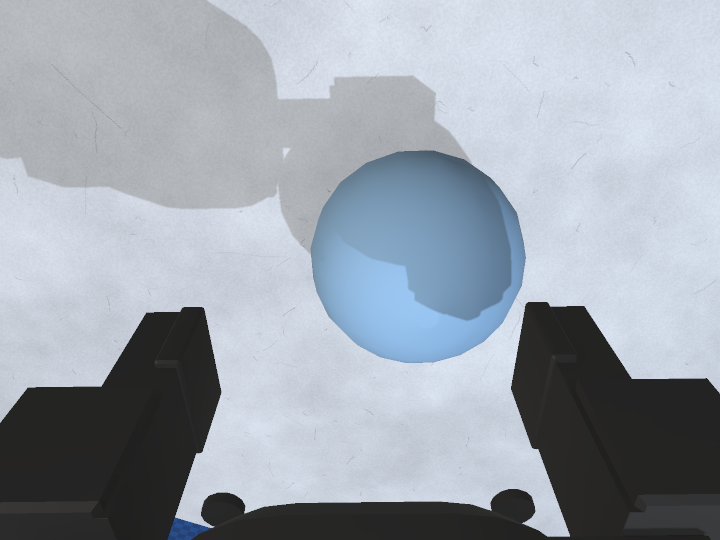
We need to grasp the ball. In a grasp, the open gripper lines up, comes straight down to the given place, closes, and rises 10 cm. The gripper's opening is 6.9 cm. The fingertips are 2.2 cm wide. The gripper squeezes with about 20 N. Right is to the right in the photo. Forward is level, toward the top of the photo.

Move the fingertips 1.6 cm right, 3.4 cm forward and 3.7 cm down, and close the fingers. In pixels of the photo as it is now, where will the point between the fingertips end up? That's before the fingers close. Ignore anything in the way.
[425, 154]

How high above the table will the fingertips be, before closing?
5.1 cm

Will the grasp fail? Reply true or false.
true
